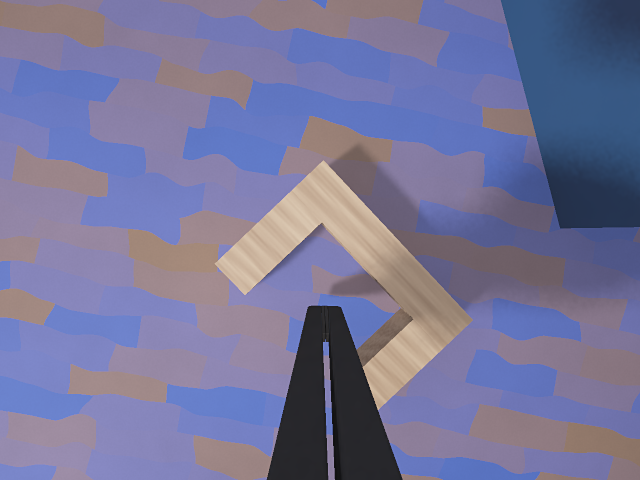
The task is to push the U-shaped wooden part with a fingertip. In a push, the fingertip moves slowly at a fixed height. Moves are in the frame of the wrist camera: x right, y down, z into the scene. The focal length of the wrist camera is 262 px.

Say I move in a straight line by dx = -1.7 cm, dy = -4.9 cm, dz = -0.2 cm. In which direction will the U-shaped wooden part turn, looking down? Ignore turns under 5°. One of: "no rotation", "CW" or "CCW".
CW

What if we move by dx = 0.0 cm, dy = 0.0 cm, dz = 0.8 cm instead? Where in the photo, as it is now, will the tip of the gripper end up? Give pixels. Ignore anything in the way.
[324, 304]

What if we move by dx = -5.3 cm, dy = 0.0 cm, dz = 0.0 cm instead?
[203, 309]
